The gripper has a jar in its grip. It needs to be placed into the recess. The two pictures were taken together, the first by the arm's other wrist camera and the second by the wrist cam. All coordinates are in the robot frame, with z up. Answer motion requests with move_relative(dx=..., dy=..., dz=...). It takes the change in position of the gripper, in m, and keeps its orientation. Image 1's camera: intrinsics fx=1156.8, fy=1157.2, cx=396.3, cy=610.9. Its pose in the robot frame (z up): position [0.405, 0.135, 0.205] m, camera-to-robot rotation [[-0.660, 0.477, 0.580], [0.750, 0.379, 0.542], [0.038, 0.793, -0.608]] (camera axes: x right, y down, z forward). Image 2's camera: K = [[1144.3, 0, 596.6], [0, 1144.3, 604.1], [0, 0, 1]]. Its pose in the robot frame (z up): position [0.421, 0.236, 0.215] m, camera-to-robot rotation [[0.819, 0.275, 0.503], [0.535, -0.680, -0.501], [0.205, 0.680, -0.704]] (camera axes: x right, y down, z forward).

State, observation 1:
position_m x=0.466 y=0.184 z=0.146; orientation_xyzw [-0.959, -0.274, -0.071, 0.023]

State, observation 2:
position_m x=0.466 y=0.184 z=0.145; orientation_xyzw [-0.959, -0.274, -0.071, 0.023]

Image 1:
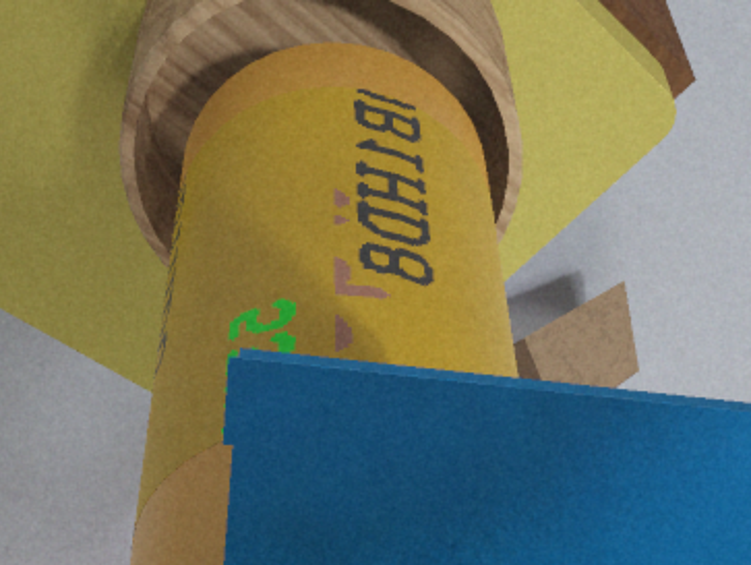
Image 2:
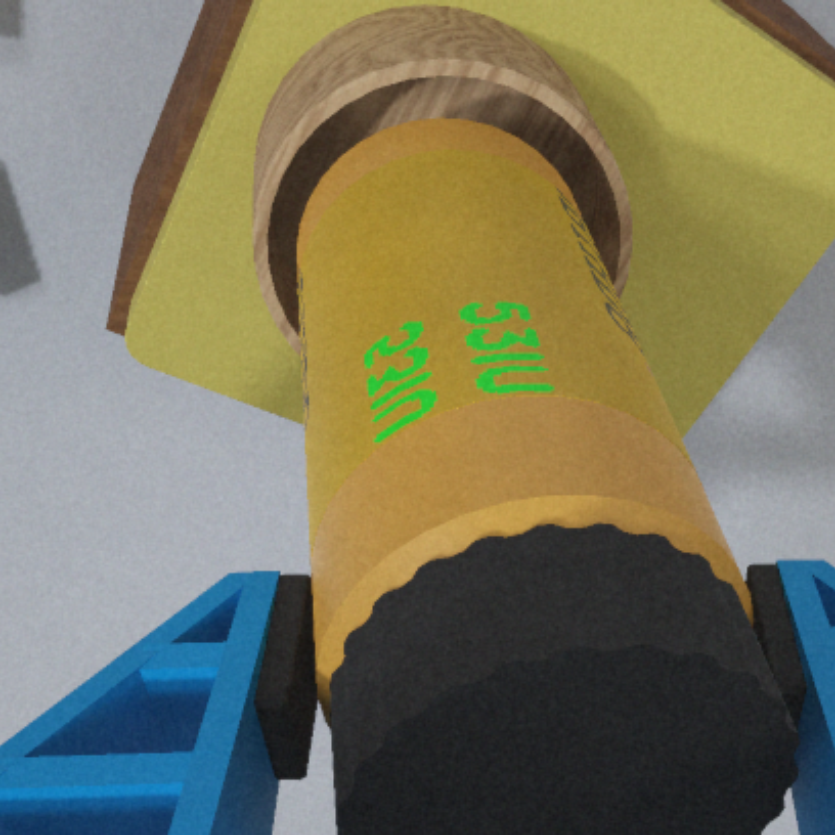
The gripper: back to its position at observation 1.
move_relative(dx=0.000, dy=0.000, dz=0.001)

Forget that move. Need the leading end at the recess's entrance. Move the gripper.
move_relative(dx=0.002, dy=-0.001, dz=-0.002)

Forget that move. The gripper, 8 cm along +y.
move_relative(dx=0.000, dy=0.080, dz=0.000)
